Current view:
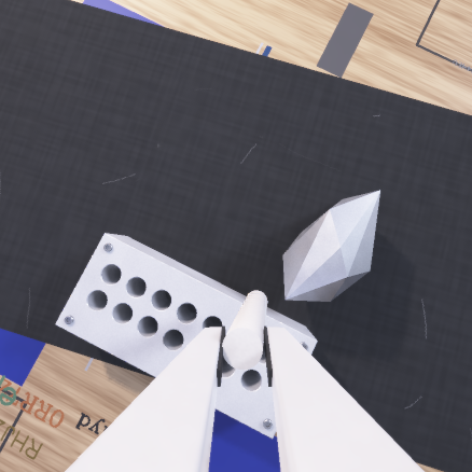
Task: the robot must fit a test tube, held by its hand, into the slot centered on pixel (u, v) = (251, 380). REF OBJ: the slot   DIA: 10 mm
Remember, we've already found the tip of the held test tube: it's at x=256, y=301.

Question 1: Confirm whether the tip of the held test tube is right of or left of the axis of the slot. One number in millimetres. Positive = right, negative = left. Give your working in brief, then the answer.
Tip at x=256, y=301, slot at x=251, y=380
Gap along the axis ≈ 21.2 mm
Pushed straight in, it lands at x=254, y=294
Its miss has a component of 3.7 px right
Scale that way ≈ 2.03 px/mm
Offset = 3.7 / 2.03 = 1.8 mm
Final answer: 1.8
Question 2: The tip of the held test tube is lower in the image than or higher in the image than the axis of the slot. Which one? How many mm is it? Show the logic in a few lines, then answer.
Tip at x=256, y=301, slot at x=251, y=380
Gap along the axis ≈ 21.2 mm
Pushed straight in, it lands at x=254, y=294
Its miss has a component of 86.3 px up in the image
Scale that way ≈ 2.09 px/mm
Offset = 86.3 / 2.09 = 41.3 mm
Final answer: Higher, 41.3 mm
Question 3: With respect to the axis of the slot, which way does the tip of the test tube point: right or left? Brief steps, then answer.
Tip at x=256, y=301
50 mm back along its center line: x=246, y=334
If it were straight, that would be at x=263, y=330
The difference has a component of 17.2 px left
At about 3.72 px/mm, that's 17.2 / 3.72 = 4.6 mm
Its tail end leans asin(4.6 / 50) = 5° that way, so its tip points right
Final answer: Right
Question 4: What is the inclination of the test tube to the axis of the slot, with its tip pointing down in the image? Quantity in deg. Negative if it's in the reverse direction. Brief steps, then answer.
Tip at x=256, y=301
50 mm back along its center line: x=246, y=334
If it were straight, that would be at x=263, y=330
The difference has a component of 3.6 px down in the image
At about 3.83 px/mm, that's 3.6 / 3.83 = 0.9 mm
Its tail end leans asin(0.9 / 50) = 1° that way, so its tip points up in the image
Final answer: -1
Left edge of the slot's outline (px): x=241, y=380
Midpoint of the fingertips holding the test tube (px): x=244, y=332
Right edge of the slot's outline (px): x=261, y=380
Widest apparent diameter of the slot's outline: 21 px
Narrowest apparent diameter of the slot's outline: 20 px
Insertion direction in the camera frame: [0.00, 0.10, 1.00]
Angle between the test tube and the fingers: 17°
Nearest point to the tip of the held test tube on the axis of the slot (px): x=252, y=401
